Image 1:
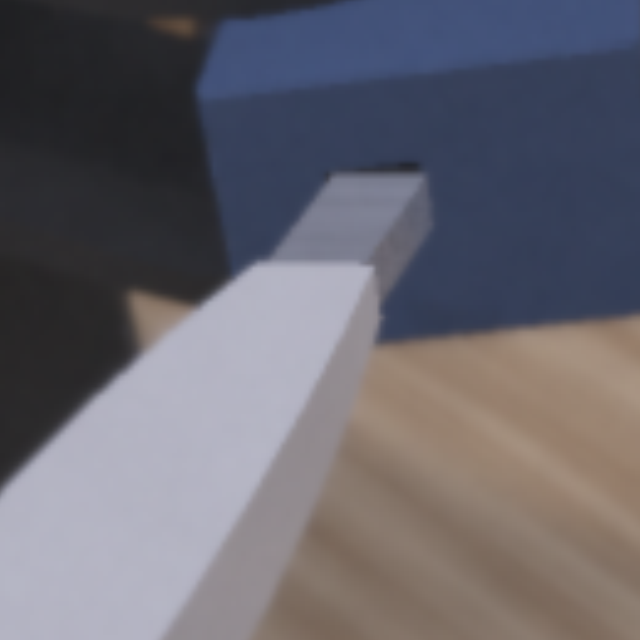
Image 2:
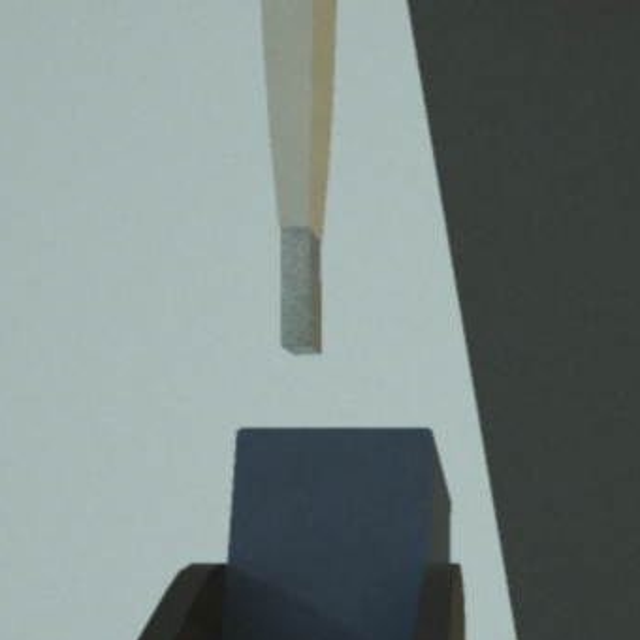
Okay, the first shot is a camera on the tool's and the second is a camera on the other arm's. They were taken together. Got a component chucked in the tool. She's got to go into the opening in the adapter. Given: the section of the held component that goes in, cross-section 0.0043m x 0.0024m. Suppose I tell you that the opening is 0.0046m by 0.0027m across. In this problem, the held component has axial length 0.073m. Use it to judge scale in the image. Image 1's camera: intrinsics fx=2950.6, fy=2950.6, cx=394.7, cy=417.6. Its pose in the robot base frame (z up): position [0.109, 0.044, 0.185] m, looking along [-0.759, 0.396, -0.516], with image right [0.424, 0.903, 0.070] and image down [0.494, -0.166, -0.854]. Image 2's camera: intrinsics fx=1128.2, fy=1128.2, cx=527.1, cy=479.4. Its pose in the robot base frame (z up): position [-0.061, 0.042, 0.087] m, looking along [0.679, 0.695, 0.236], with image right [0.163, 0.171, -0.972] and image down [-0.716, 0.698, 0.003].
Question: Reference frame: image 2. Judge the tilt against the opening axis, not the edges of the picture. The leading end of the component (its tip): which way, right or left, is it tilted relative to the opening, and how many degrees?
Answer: Right, 3°
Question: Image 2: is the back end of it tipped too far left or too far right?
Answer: left
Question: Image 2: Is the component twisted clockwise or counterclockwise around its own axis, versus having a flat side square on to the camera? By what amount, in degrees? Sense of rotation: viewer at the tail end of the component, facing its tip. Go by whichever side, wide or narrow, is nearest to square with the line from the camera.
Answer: 14° clockwise
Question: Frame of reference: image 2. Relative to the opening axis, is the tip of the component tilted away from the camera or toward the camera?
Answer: away
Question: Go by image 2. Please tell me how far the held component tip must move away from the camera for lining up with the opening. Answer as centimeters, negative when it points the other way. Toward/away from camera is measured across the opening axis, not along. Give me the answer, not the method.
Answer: -0.2
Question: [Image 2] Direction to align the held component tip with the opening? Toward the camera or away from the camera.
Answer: toward
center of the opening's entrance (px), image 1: (375, 193)
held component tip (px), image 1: (384, 198)
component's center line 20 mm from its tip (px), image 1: (237, 405)
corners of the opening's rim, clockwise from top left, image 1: (323, 172), (419, 161), (428, 213), (332, 225)
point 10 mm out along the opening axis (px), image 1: (358, 282)
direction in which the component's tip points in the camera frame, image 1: [0.28, -0.46, 0.85]
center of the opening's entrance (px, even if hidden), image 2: (337, 455)
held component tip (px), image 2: (301, 351)
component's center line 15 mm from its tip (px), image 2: (300, 171)
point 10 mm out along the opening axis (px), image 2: (342, 337)
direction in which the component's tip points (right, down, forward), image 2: [0.02, 1.00, -0.06]
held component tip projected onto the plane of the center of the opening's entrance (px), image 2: (295, 461)
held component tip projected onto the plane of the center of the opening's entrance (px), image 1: (399, 118)
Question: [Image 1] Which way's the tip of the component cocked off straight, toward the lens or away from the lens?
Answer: Toward
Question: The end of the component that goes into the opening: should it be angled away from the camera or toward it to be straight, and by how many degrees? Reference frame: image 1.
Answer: Away from the camera, 3°
